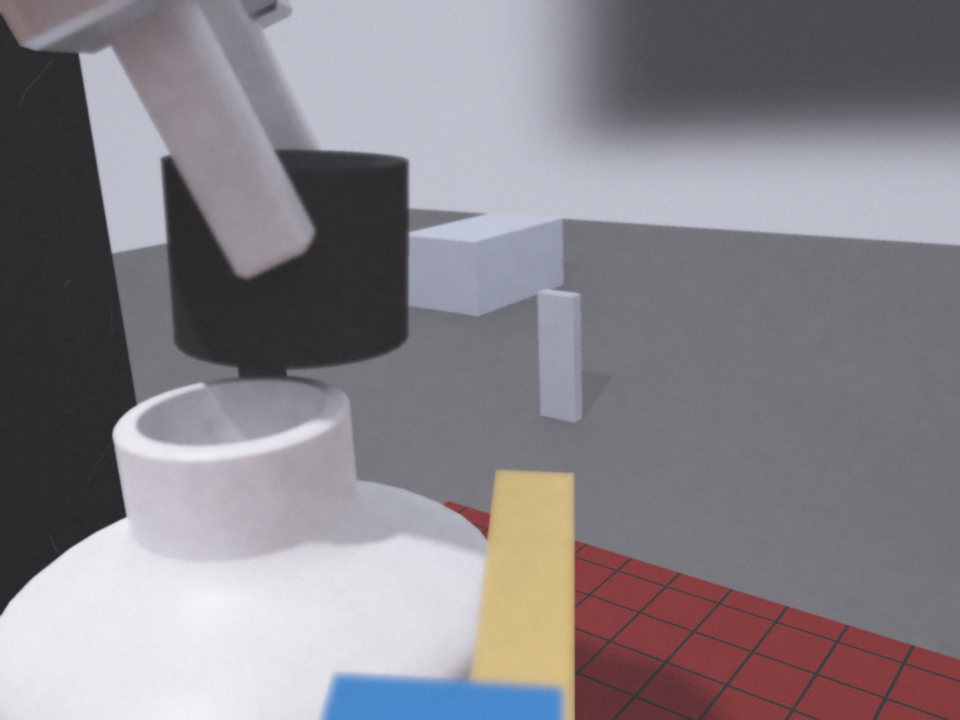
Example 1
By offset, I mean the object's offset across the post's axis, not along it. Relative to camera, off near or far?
Far
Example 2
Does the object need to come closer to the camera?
Yes.
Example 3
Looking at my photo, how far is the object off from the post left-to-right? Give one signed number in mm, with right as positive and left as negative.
+10.7 mm
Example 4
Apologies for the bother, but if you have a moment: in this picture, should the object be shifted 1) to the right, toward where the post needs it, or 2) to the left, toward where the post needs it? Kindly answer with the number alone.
2
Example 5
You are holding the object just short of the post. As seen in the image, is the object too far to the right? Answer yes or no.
Yes
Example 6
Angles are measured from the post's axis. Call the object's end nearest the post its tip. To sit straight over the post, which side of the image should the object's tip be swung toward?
Right
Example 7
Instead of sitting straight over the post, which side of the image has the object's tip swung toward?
Left
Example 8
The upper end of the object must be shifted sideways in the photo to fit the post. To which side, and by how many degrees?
Left, 4°
